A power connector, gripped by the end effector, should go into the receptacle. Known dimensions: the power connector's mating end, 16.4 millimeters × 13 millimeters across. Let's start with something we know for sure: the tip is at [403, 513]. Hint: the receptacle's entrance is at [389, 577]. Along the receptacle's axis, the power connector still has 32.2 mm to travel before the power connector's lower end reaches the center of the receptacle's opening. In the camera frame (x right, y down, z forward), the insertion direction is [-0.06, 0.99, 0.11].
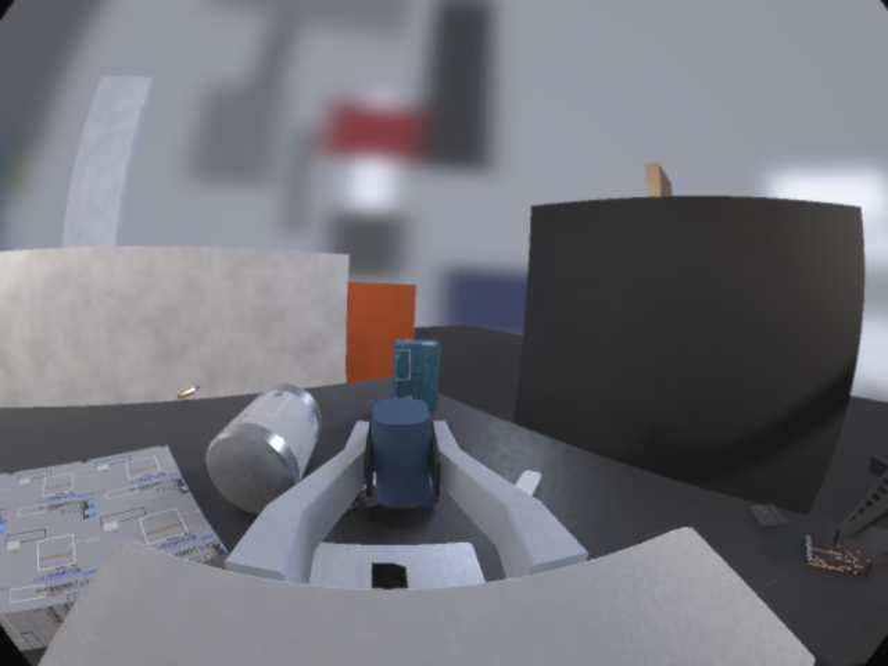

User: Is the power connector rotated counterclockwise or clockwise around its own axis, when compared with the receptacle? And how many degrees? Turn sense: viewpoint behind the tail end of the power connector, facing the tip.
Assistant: clockwise, 2°
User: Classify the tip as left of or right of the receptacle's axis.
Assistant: right
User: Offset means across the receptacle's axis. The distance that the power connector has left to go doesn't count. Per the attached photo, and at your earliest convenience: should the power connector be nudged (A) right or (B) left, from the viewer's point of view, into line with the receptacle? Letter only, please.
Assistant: B
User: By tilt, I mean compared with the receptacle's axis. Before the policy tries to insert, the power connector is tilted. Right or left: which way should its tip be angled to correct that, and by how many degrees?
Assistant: Left, 2 degrees
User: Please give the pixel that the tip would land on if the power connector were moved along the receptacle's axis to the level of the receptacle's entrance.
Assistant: [404, 568]
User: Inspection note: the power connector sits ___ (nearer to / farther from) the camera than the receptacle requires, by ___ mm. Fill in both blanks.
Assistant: Farther from, 5 mm
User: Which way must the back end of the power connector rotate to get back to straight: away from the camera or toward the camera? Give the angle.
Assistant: Away from the camera, 6°
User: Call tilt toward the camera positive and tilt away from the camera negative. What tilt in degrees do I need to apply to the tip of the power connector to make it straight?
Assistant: +6°
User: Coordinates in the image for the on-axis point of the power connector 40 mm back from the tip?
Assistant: [401, 423]
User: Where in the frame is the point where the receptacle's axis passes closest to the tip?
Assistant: [386, 522]
